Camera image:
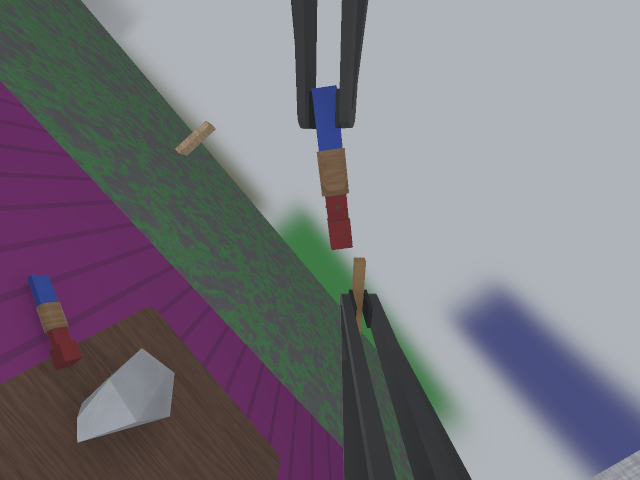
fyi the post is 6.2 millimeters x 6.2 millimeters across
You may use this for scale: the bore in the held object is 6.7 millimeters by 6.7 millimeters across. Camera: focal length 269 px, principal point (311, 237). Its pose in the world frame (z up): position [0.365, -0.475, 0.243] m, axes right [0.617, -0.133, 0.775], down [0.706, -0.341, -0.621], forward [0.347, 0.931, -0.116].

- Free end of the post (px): (359, 259)
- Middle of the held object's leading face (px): (341, 245)
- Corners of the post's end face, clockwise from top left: (353, 257), (364, 257), (366, 262), (355, 262)
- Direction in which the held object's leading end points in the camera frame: [0.13, 0.96, 0.26]
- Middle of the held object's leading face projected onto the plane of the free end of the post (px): (340, 250)
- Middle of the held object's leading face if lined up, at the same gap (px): (360, 254)
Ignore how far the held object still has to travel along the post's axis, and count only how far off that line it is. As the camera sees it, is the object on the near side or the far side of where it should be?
the far side
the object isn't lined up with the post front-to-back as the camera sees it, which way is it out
back, away from the camera
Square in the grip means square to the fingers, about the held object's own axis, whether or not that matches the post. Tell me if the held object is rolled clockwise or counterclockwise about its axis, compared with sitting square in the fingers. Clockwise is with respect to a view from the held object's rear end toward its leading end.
Counterclockwise
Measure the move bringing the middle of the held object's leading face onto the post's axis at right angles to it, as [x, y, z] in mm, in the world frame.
[4.6, -14.1, 5.8]
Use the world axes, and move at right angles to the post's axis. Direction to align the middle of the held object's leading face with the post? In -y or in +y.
-y
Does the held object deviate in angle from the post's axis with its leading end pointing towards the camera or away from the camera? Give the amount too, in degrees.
Towards, 4°
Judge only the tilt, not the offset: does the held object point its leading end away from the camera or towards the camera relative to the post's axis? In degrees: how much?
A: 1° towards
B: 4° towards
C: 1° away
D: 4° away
B
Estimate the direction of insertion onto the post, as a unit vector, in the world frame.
[0.78, 0.00, -0.62]
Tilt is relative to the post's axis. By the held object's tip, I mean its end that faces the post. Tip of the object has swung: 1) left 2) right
2
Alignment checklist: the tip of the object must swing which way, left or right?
left
